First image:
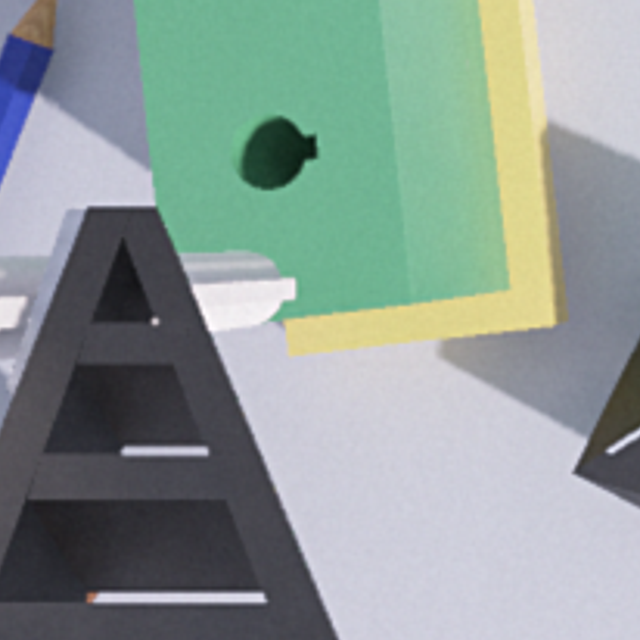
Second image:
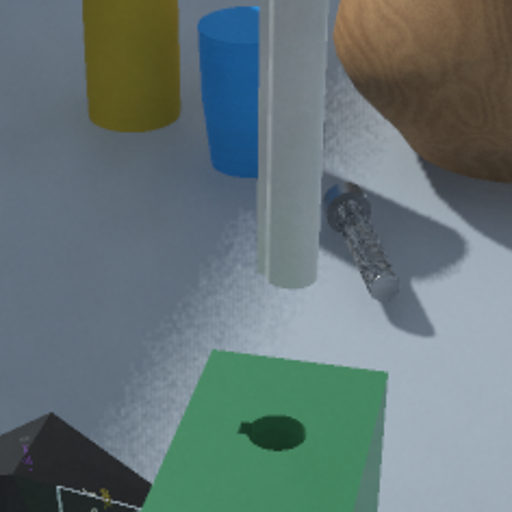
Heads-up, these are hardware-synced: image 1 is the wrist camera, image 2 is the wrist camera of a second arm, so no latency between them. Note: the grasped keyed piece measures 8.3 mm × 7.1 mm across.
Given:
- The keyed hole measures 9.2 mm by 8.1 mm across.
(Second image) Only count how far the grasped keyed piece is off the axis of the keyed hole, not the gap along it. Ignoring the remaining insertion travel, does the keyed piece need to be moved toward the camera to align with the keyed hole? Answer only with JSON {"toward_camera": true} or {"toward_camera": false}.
{"toward_camera": true}

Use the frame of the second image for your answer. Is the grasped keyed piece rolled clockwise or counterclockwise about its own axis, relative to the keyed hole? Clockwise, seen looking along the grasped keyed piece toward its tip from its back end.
Clockwise

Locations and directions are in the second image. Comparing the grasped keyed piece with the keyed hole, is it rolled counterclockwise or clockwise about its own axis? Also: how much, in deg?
7° clockwise
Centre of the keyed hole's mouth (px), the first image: (268, 152)
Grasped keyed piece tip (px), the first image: (246, 288)
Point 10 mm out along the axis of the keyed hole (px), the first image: (238, 147)
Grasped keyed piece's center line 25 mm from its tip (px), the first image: (152, 296)
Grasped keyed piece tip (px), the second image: (291, 275)
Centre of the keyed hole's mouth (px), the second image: (276, 432)
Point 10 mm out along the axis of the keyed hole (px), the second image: (278, 371)
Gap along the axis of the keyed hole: 16 mm
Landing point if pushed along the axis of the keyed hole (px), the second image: (288, 373)
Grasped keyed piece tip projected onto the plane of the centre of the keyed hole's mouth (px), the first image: (294, 285)

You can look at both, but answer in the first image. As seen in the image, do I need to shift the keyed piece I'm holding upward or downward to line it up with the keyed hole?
upward

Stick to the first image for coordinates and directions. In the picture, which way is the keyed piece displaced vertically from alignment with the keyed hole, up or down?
Down
